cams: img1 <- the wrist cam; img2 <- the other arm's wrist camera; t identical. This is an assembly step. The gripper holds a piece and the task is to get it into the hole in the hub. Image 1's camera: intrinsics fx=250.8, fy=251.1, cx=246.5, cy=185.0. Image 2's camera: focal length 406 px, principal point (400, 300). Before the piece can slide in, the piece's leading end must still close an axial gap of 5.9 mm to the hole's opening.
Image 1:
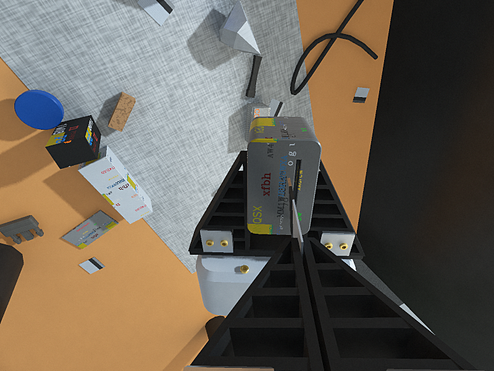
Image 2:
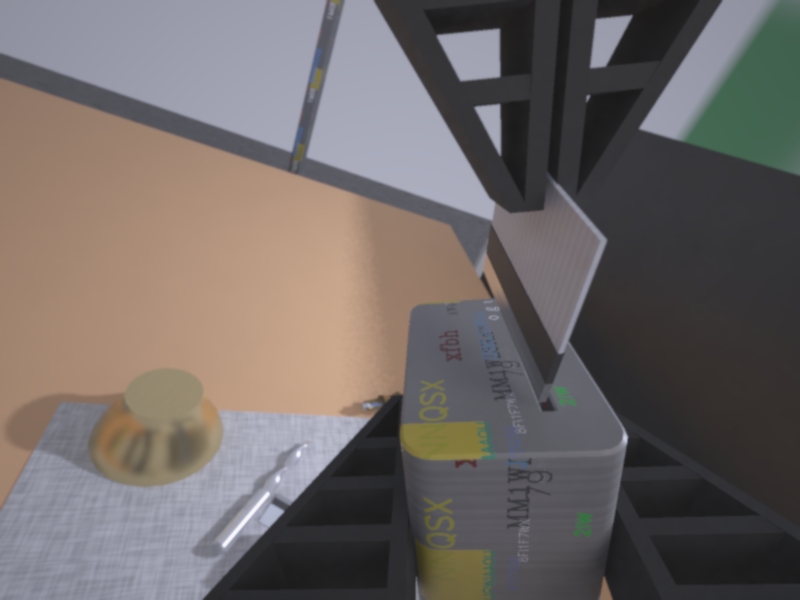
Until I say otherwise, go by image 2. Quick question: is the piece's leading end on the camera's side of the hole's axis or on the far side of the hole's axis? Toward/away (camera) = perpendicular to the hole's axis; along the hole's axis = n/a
Camera's side
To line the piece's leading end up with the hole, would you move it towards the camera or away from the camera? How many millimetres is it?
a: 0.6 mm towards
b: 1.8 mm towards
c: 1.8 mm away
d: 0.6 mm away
c
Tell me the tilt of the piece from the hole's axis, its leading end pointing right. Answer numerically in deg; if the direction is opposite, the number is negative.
-9
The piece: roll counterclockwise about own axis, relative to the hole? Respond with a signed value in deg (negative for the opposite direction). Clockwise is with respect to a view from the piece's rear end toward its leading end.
8
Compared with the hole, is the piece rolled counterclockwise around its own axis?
Yes
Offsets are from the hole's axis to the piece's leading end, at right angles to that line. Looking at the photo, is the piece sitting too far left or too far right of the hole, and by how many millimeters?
Too far left, 2.5 mm
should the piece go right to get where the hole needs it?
yes
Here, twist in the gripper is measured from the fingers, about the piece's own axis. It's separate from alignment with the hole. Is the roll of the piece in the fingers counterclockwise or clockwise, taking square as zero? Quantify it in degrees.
Counterclockwise, 3°
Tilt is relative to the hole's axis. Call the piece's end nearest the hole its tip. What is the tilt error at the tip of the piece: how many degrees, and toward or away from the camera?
16° away from the camera
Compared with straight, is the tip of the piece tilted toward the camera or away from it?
The tip is tilted 16° away from the camera.
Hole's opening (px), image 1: (295, 193)
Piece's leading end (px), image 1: (289, 203)
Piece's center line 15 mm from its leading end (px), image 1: (296, 235)
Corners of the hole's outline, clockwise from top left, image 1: (296, 159), (301, 160), (294, 221), (290, 221)
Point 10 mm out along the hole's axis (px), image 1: (298, 206)
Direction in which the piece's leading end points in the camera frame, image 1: [-0.04, -0.73, 0.68]
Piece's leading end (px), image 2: (509, 325)
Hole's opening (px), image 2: (524, 352)
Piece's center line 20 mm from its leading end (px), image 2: (535, 216)
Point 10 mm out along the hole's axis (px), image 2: (526, 298)
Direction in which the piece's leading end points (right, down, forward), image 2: [0.01, 0.75, 0.66]
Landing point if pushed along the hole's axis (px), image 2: (508, 356)
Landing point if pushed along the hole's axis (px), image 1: (288, 195)
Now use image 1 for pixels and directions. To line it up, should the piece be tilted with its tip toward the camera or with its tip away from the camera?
Tilt it 19° with its tip away from the camera.
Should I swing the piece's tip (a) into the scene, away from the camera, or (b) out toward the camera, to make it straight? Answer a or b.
a
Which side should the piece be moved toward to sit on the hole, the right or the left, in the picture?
right
